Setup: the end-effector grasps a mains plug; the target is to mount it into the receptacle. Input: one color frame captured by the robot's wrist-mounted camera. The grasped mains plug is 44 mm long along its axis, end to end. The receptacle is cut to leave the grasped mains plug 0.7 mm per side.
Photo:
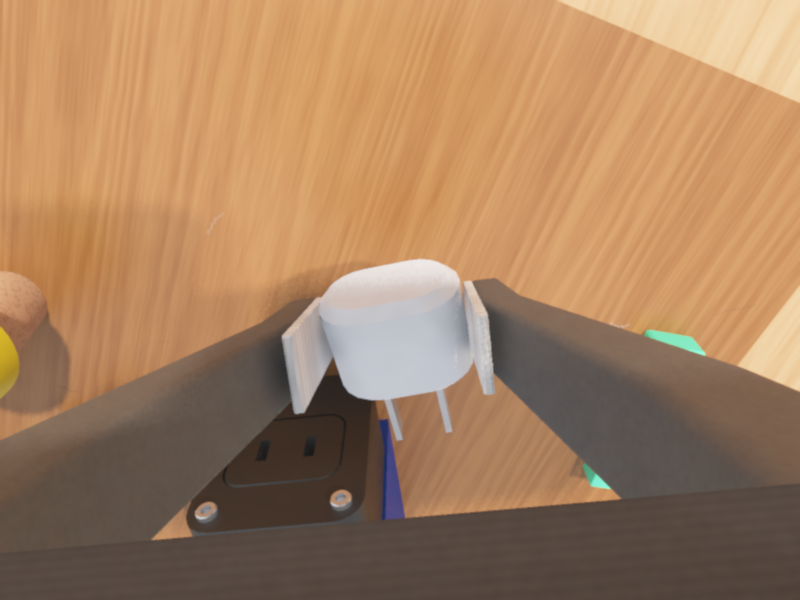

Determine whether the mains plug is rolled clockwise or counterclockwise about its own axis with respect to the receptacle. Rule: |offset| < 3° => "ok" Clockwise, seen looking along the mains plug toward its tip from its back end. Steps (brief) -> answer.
Across its tip, its midline runs from [397, 432] to [451, 423]
Matched to the receptacle, that would run from [397, 432] to [451, 423]
So it's rolled about 0°
Answer: ok
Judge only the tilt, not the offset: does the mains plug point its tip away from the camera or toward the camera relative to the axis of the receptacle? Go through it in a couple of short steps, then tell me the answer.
If it were straight, the mains plug would be seen about 49° from end-on
It's seen about 46° from end-on
Its back end leans 49 - 46 = 3° toward the camera, so its tip points away from the camera
Answer: away
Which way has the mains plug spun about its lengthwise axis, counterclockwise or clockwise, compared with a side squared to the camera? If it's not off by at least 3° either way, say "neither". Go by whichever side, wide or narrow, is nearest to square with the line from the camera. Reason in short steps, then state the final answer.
Across its tip, its midline runs from [397, 432] to [451, 423]
Square to the camera, that would run from [397, 435] to [450, 420]
So it's rolled about 8° clockwise
Answer: clockwise
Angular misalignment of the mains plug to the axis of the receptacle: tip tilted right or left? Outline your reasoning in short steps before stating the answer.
Tip at [424, 428]
30 mm back along its center line: [399, 335]
If it were straight, that would be at [410, 329]
The difference has a component of 12.9 px left
At about 4.29 px/mm, that's 12.9 / 4.29 = 3.0 mm
Its back end leans asin(3.0 / 30) = 6° that way, so its tip points right
Answer: right
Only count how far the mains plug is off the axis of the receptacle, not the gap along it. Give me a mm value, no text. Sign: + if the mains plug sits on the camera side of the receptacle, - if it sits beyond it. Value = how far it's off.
9.5
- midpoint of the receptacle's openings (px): [286, 448]
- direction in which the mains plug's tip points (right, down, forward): [0.21, 0.83, 0.52]
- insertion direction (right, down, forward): [0.12, 0.87, 0.47]
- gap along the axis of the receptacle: 3.8 mm
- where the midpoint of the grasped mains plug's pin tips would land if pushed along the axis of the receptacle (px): [425, 439]
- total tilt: 6°
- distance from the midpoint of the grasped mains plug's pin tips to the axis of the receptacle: 37.2 mm
